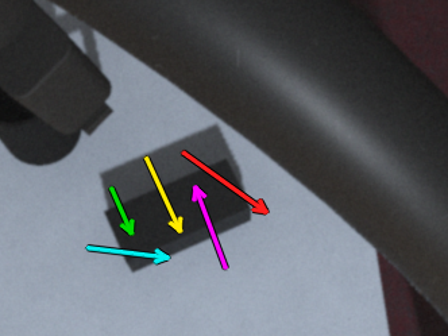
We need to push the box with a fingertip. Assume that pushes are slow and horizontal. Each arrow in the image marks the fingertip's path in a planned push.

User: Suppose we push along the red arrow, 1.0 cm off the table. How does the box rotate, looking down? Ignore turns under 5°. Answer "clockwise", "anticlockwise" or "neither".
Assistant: clockwise
